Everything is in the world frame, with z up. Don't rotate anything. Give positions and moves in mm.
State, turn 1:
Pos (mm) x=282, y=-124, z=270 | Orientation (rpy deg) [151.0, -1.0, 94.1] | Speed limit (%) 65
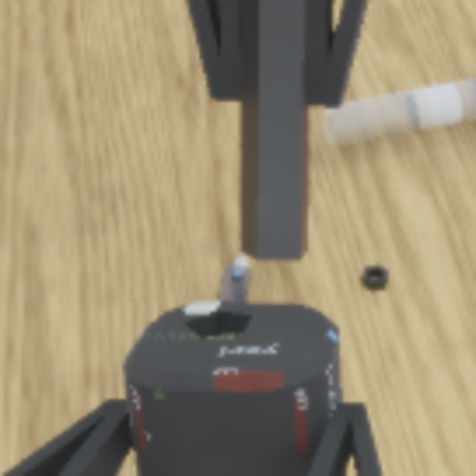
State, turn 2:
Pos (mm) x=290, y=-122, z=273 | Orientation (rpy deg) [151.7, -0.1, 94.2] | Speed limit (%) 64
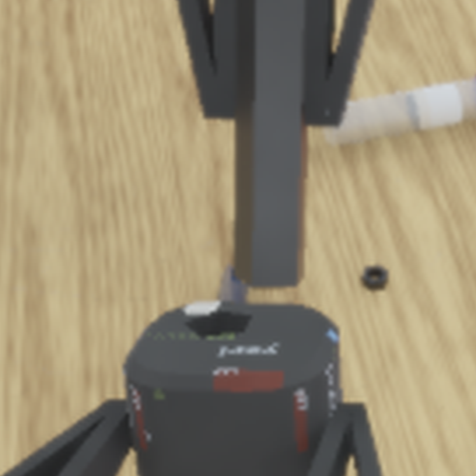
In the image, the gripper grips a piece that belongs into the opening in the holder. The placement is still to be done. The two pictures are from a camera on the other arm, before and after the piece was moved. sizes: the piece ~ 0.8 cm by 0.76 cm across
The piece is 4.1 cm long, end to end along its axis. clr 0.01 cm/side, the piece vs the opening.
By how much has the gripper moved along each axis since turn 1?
x=8, y=2, z=3
